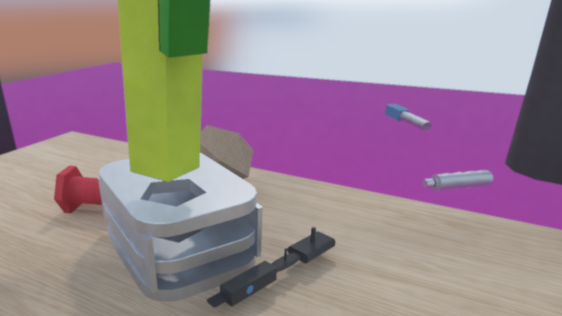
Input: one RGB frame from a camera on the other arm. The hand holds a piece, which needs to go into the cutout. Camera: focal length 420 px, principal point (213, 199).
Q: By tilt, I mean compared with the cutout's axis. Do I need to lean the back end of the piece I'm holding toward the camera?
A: No.

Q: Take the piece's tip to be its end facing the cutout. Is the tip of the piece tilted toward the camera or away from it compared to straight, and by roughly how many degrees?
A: Away from the camera, 6°

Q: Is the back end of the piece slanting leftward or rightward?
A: It slants rightward.

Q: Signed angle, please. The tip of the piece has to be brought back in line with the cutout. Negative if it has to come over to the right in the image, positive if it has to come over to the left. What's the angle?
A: -3°

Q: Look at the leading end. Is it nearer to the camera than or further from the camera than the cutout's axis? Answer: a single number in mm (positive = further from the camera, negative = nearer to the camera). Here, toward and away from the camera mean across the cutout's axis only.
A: -2.9

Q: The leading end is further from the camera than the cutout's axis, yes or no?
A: No

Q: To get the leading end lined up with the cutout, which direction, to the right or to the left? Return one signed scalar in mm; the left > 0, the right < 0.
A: -3.6

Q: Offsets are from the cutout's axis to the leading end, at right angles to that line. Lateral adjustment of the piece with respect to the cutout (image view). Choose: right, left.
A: Right

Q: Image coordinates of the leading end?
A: (164, 166)

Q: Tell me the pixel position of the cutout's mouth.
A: (172, 191)

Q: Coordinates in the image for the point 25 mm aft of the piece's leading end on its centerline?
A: (163, 122)

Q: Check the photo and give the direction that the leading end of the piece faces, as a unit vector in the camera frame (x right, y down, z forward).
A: [-0.04, 0.85, 0.53]

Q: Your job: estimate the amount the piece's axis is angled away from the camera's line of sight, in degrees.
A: 63

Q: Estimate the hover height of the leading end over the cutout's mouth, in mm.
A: 16.7

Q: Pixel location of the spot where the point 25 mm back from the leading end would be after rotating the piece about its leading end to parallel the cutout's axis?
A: (160, 120)

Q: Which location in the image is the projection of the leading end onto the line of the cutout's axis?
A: (170, 163)

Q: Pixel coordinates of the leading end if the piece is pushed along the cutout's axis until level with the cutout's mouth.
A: (166, 193)
